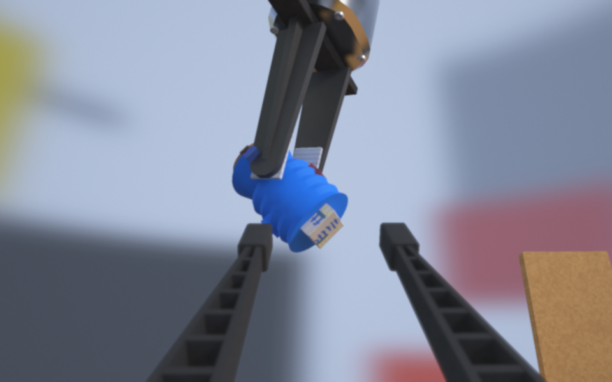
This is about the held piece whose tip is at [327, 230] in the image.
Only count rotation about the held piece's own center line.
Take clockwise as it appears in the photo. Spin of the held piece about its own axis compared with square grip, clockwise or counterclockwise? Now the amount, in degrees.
8.3° clockwise
